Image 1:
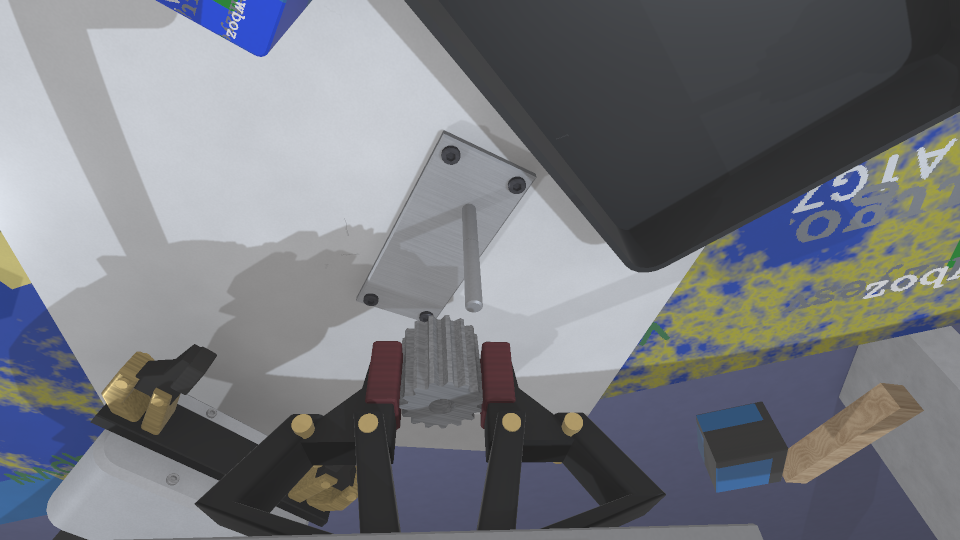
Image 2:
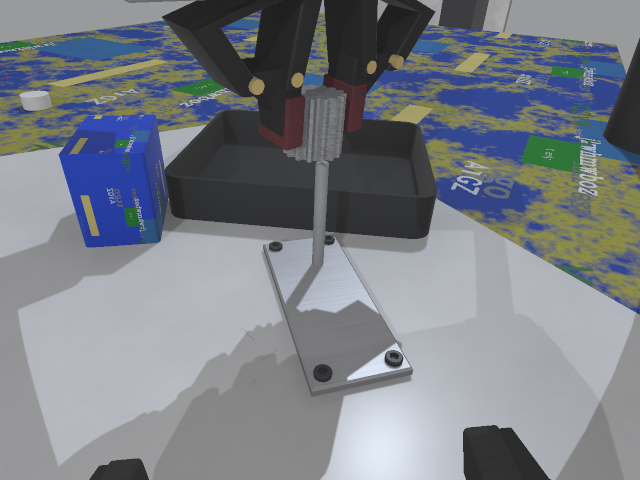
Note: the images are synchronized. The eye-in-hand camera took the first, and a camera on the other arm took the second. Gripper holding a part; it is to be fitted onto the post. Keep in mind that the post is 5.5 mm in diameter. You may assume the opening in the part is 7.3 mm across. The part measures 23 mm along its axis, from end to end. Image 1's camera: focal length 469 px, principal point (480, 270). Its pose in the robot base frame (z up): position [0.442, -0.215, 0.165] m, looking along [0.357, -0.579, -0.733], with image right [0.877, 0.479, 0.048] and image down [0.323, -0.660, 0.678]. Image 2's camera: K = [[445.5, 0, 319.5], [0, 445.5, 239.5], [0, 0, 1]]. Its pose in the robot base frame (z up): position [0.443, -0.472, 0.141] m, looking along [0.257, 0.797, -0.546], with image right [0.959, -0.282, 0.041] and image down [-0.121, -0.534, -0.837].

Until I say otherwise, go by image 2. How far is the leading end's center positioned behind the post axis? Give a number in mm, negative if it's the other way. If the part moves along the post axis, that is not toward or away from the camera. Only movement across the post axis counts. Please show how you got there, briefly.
Image 2: leading end at (311, 151), post at (322, 162)
Image 1: leading end at (440, 340), post at (474, 307)
Let g be the gap along the axis, d the offset away from image 2's camera, and s the offset to the right in image 2
s ≈ -4.3 mm
In image 2 it looks 3.7 mm out along the axis: 0.92 g + 0.39 d = 3.7
In image 1 it looks 9.0 mm out along the axis: 0.74 g - 0.46 d + 0.5 s = 9.0
Solving: g = 8.5 mm, d = -10.6 mm
So: -10.6

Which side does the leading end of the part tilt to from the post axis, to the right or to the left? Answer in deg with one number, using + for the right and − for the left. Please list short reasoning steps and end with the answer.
Leading end at (311, 151)
20 mm back along its center line: (315, 98)
If it were straight, that would be at (313, 99)
The difference has a component of 1.3 px to the right
At about 2.78 px/mm, that's 1.3 / 2.78 = 0.5 mm
Its rear end leans asin(0.5 / 20) = 1° that way, so its leading end points to the left
So: -1

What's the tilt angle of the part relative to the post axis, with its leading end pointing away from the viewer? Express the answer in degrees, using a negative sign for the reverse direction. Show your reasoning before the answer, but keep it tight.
If it were straight, the part would be seen about 68° from end-on
It's seen about 70° from end-on
Its rear end leans 70 - 68 = 2° away from the viewer, so its leading end points toward the viewer
So: -2
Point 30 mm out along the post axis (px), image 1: (478, 392)
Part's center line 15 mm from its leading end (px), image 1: (441, 382)
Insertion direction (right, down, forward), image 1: [-0.05, -0.68, 0.73]
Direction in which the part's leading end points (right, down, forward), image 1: [-0.09, -0.67, 0.74]
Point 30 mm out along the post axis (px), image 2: (325, 88)
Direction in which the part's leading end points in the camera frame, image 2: [-0.06, 0.85, 0.52]
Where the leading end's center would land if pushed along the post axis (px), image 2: (311, 172)
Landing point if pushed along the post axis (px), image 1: (440, 318)

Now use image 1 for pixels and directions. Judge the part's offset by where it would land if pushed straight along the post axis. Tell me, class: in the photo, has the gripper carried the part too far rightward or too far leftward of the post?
It has carried it too far leftward.

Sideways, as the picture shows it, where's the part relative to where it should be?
Too far left
